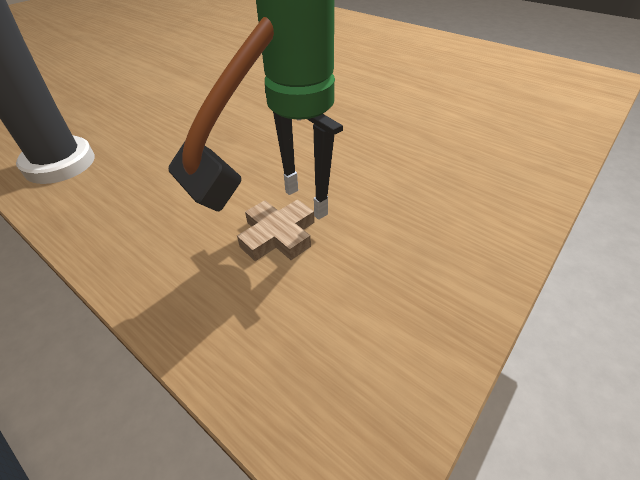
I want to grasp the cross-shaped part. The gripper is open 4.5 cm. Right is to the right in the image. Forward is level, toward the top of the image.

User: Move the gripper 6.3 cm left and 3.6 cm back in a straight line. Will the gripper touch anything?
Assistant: No.
